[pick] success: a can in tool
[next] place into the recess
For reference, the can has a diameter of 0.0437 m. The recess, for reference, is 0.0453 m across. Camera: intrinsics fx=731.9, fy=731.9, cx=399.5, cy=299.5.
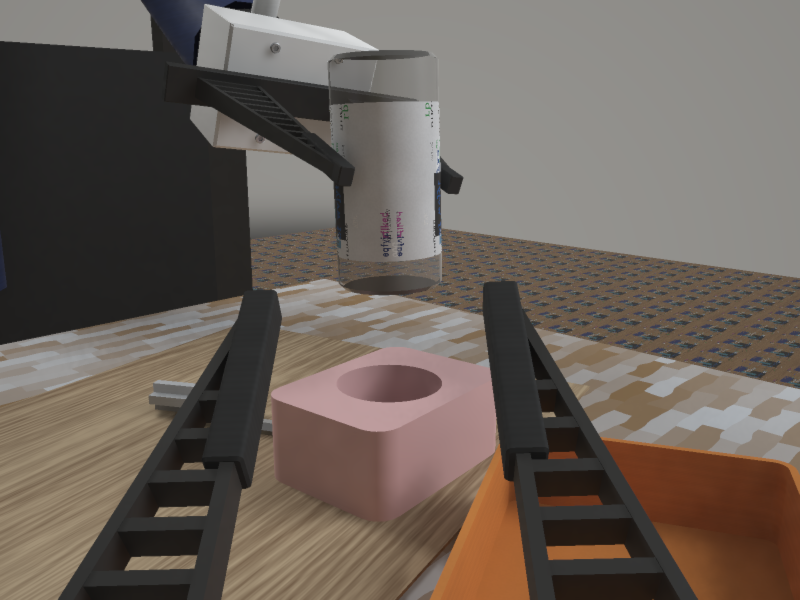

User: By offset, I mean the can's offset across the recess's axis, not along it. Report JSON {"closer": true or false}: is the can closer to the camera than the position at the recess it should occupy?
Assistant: {"closer": false}
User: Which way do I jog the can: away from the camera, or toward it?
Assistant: toward
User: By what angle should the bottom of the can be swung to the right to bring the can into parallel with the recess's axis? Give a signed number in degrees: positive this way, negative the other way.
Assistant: -2
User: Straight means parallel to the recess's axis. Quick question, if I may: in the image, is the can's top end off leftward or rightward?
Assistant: It is off 2° leftward.
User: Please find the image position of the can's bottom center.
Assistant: (390, 284)
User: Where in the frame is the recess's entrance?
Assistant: (389, 382)
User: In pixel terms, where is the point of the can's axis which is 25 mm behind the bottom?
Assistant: (388, 225)
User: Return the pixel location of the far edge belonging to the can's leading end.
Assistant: (390, 275)
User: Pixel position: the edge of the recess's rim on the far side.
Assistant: (389, 364)
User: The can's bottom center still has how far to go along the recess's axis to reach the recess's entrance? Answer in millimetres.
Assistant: 41.3 mm
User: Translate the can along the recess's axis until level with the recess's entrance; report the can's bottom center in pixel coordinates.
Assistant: (390, 376)
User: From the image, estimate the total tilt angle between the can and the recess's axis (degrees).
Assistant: 2
